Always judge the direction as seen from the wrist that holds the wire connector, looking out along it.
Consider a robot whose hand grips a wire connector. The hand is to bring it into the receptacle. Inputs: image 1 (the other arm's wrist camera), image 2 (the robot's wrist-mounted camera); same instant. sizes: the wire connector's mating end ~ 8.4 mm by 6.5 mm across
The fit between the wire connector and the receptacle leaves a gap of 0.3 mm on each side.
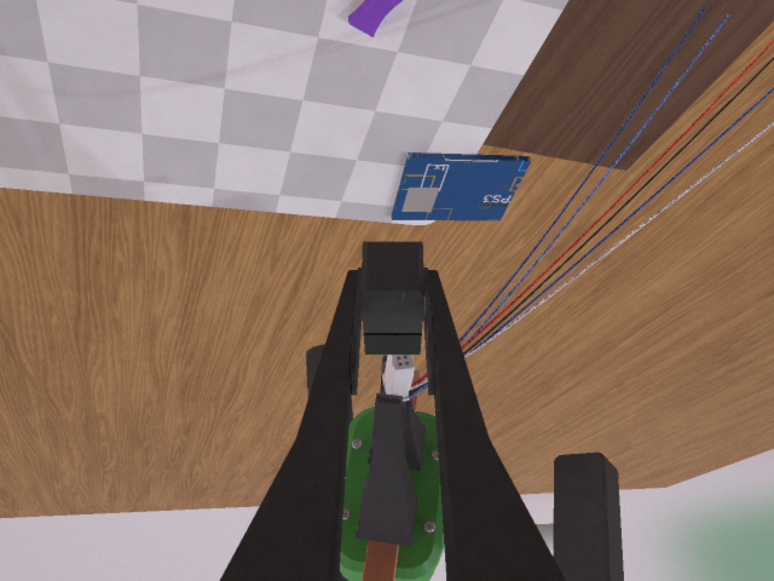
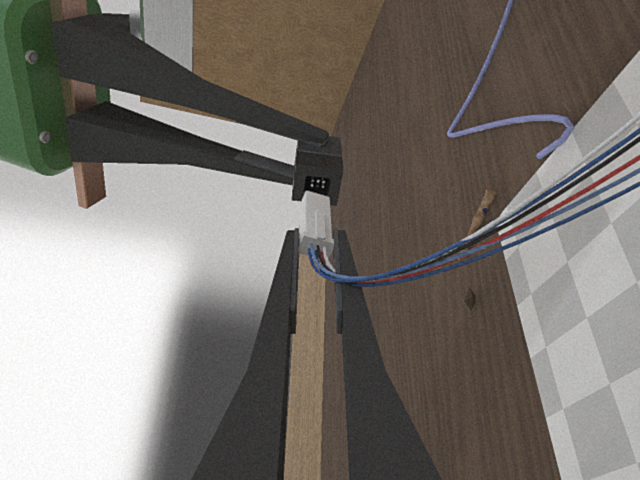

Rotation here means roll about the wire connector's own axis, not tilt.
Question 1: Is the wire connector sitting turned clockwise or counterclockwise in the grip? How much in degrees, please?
clockwise, 20 degrees
